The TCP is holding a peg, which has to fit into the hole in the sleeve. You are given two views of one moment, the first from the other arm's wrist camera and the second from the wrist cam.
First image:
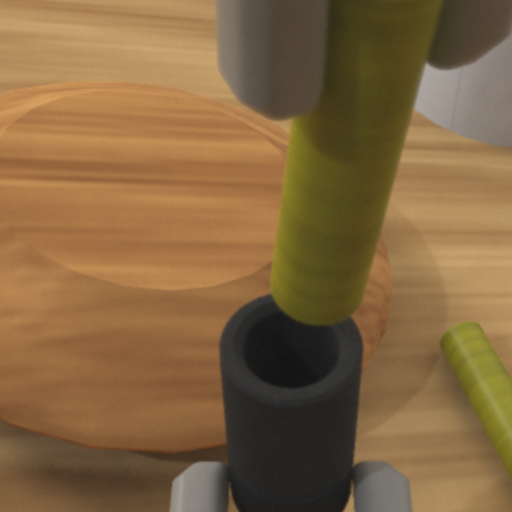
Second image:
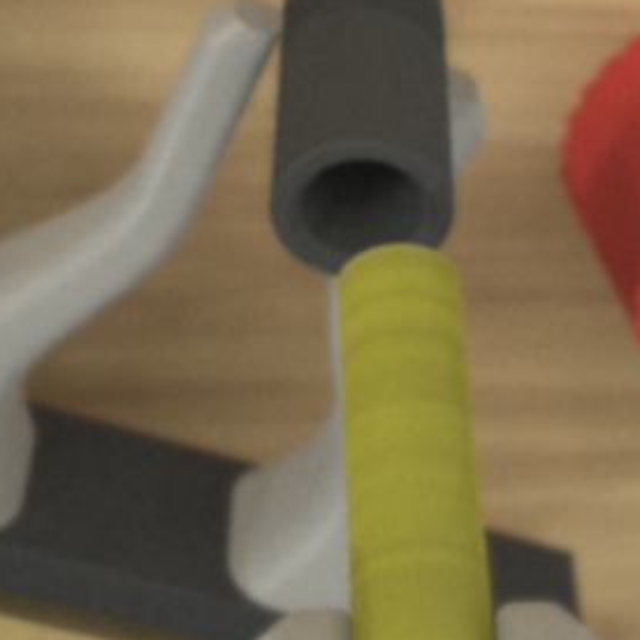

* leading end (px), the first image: (317, 285)
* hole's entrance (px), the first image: (291, 343)
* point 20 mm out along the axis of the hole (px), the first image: (291, 168)
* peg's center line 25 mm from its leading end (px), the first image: (363, 50)
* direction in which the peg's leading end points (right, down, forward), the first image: [-0.09, 0.61, 0.78]
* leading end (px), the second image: (397, 283)
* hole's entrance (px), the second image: (362, 215)
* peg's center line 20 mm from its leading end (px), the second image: (417, 563)
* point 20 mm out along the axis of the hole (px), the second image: (361, 445)
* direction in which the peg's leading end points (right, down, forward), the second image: [-0.06, -0.74, 0.67]
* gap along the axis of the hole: 6.5 mm
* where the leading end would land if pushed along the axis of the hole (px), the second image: (396, 216)
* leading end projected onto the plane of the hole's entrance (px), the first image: (315, 335)

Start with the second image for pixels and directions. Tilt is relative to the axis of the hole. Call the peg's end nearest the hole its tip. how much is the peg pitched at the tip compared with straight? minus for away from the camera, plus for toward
+8°

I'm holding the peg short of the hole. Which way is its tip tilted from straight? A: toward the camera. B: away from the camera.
A

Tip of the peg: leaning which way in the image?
Left

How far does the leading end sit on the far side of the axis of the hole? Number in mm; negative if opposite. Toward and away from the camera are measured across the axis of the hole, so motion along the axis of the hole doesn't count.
0.1

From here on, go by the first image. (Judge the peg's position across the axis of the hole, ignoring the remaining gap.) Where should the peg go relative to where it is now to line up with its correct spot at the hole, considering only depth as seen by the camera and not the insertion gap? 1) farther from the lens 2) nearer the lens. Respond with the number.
2

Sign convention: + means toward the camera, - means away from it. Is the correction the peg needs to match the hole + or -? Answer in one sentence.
The correction is +.

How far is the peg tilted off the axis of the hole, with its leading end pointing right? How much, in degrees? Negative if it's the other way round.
-5
